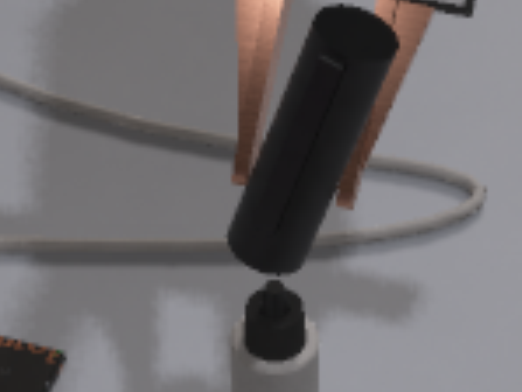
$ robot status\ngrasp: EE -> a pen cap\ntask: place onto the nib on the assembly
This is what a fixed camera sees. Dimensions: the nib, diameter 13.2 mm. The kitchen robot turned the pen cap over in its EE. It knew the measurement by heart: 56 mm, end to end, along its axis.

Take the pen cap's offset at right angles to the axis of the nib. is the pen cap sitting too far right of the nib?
no

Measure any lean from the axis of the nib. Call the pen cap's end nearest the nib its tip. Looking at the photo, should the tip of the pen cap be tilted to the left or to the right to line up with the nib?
To the right.

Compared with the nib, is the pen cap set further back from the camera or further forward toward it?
Further forward

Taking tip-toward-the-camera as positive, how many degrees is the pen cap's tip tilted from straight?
3.5 degrees

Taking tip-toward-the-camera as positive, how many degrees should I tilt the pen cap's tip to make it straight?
-3.5 degrees

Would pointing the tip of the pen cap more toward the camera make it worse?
Yes
